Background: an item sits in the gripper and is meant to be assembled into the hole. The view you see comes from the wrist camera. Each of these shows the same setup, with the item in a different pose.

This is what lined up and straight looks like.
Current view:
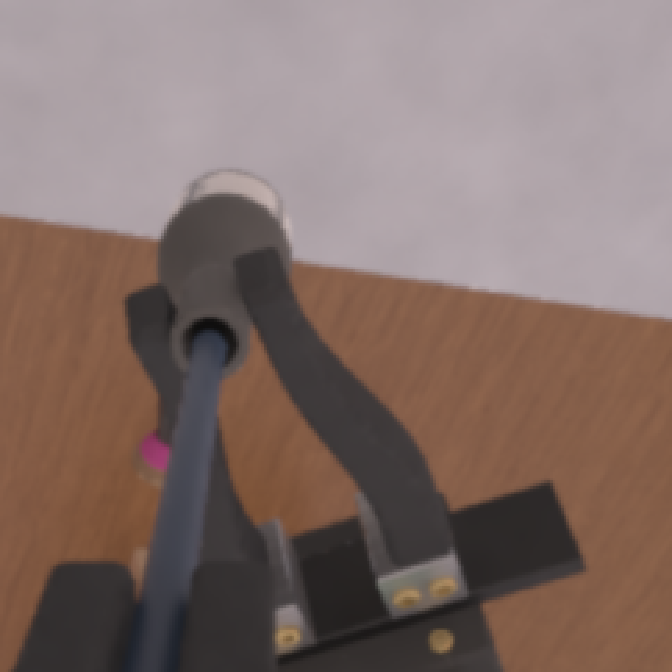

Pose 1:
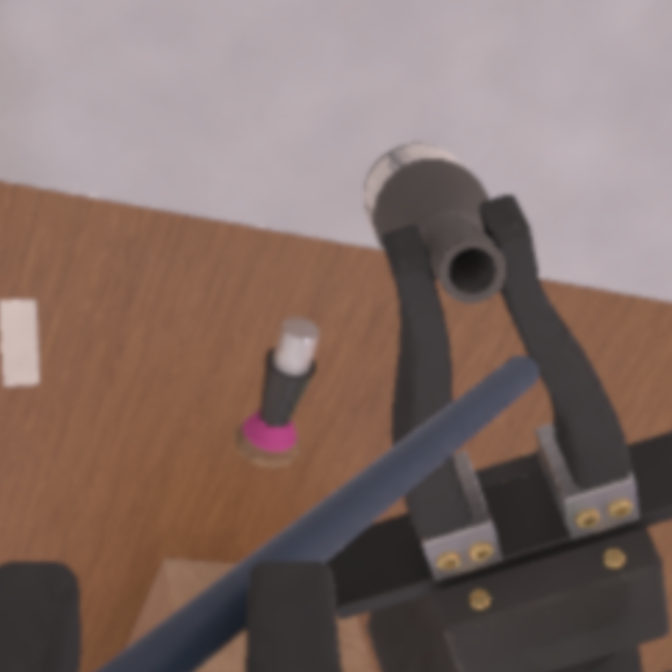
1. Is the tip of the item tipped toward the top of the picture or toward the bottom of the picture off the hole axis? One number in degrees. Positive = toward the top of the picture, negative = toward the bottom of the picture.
+1
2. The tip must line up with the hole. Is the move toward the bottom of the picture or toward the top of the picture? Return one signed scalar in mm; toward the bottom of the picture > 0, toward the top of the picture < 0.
-5
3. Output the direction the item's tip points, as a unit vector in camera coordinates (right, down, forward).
[0.50, -0.17, 0.85]

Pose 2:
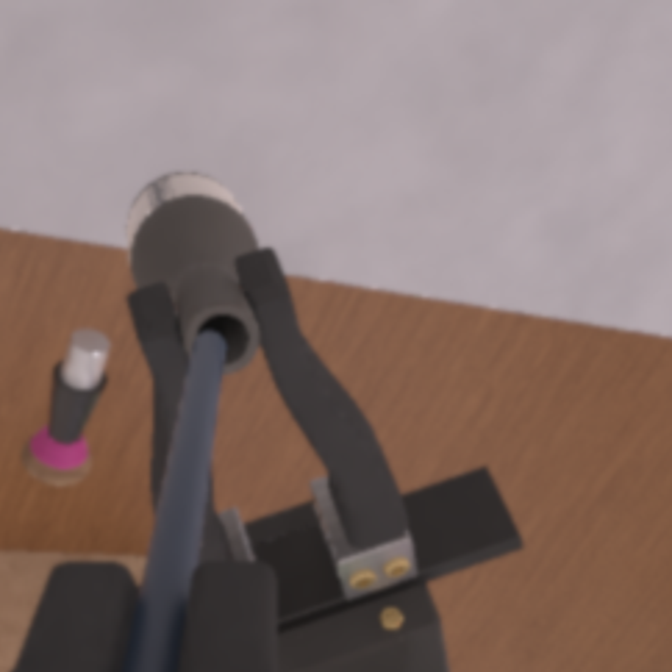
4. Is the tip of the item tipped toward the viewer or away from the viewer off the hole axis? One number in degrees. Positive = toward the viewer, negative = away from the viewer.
-2
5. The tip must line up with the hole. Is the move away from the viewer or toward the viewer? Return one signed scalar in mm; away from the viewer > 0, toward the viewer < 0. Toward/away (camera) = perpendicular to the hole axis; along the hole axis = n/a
+3
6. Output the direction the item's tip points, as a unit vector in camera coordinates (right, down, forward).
[0.01, -0.20, 0.98]

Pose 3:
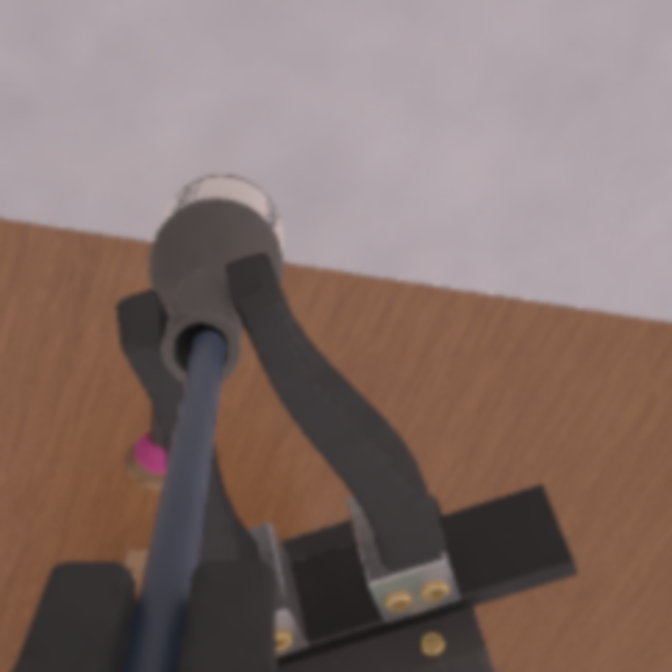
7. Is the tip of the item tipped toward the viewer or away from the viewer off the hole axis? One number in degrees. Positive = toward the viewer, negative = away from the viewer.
0
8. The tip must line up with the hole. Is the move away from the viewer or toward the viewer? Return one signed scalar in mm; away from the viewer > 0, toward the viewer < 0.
+1
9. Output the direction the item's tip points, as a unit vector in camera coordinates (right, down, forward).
[0.01, -0.20, 0.98]

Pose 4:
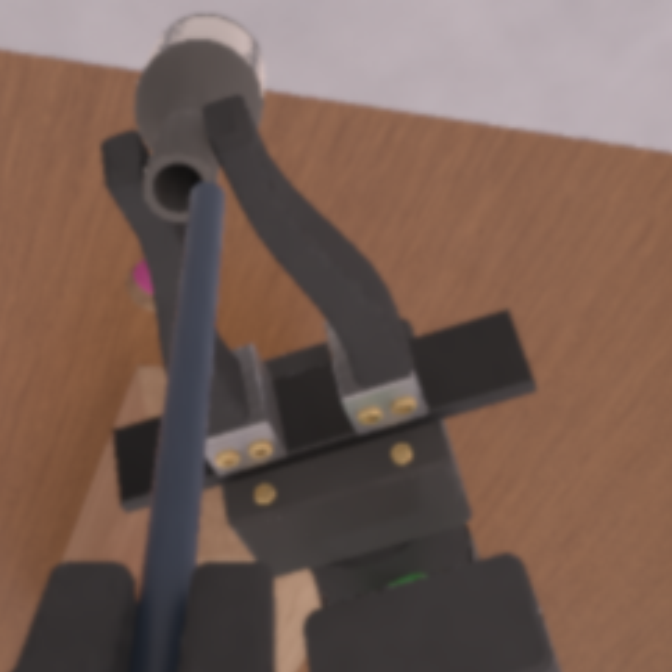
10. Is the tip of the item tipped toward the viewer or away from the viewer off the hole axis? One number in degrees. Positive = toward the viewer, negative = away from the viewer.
+9
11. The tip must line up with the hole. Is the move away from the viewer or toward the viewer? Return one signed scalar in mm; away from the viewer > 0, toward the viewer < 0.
+8
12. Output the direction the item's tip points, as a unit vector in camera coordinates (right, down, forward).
[0.01, -0.49, 0.87]

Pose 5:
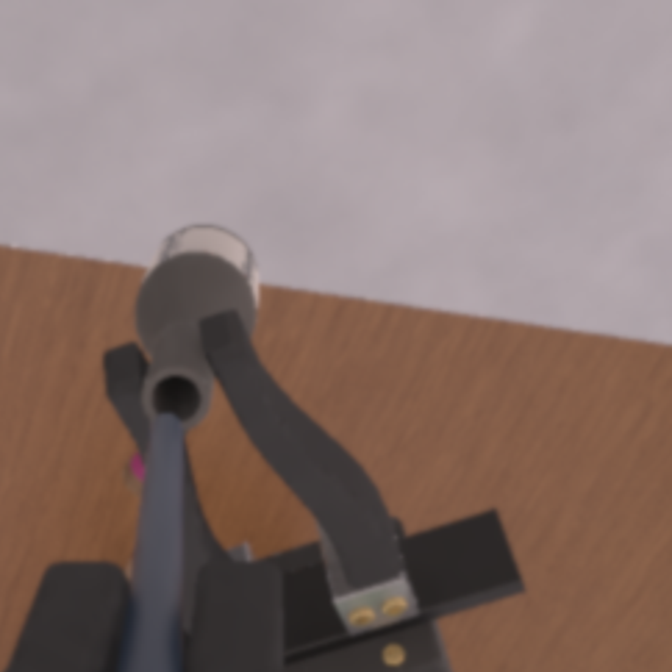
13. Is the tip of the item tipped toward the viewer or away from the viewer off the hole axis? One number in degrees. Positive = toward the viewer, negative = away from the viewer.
-10
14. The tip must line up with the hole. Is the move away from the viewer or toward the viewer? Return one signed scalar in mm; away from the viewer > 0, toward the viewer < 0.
+4
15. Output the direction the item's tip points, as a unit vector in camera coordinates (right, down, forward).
[-0.06, -0.05, 1.00]

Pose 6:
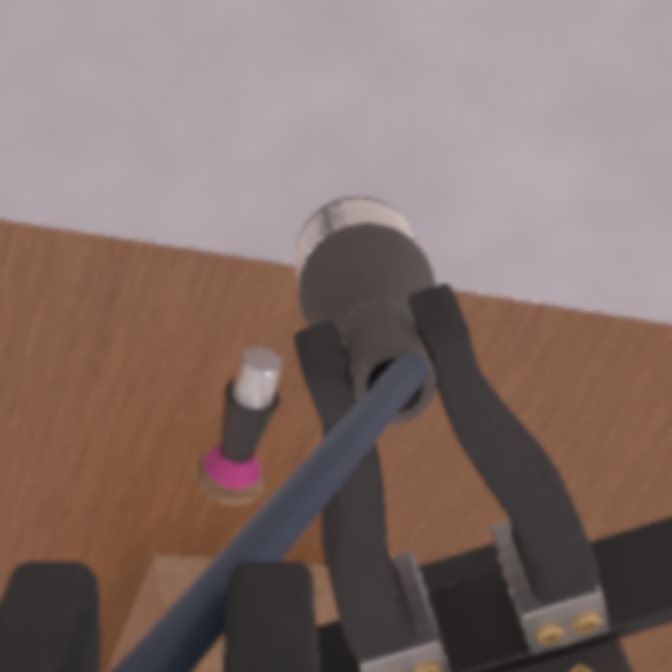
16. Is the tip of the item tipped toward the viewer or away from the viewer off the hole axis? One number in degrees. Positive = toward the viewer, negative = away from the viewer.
-8
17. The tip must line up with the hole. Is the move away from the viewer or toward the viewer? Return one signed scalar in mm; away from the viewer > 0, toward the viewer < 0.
+2
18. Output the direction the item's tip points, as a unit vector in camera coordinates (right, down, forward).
[0.33, -0.17, 0.93]
